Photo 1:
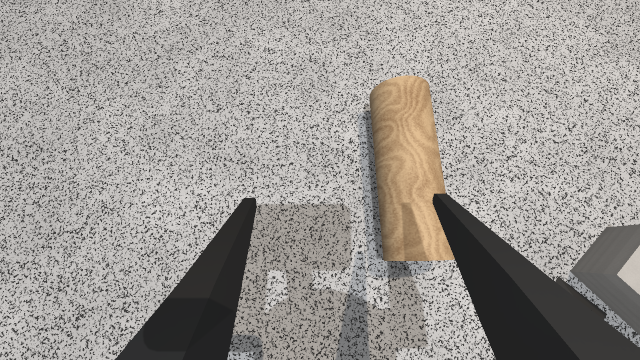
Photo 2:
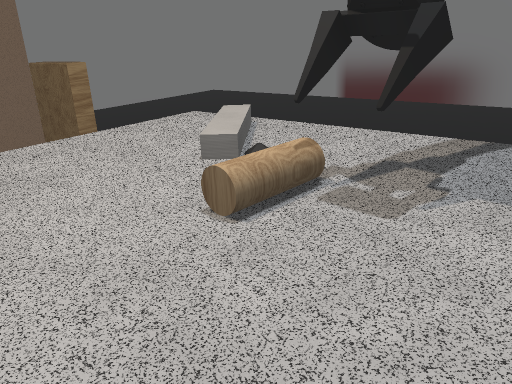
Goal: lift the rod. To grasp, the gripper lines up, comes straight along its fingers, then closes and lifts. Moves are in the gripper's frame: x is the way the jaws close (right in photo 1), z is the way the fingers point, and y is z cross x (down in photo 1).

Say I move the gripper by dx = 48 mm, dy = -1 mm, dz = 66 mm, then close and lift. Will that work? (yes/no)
no

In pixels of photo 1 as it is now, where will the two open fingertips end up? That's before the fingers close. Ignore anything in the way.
[353, 129] and [472, 126]

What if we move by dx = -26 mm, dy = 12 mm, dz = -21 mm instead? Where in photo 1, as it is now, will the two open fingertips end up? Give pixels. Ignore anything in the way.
[181, 262] and [376, 257]

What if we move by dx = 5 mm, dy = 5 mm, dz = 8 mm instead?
[271, 197] and [434, 194]
